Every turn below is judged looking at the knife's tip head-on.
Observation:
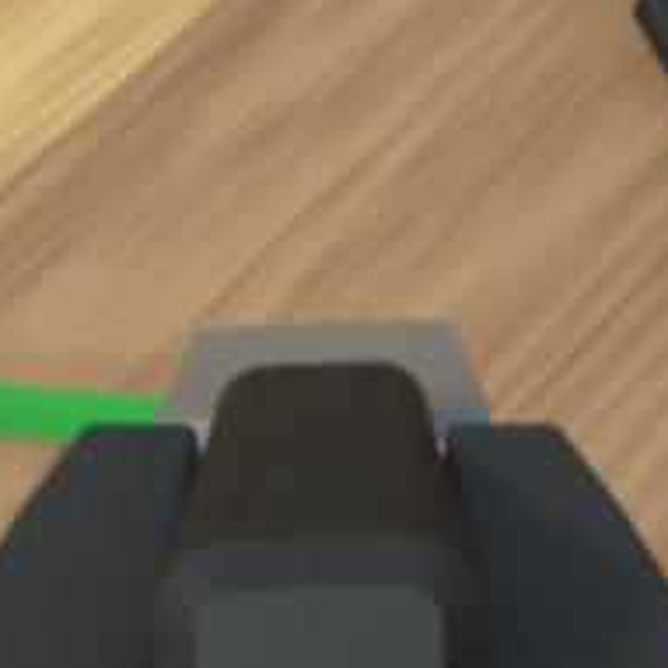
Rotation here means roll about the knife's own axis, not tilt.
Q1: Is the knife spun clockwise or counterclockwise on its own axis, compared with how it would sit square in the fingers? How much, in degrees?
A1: 2 degrees clockwise
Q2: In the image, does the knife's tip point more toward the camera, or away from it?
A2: Away
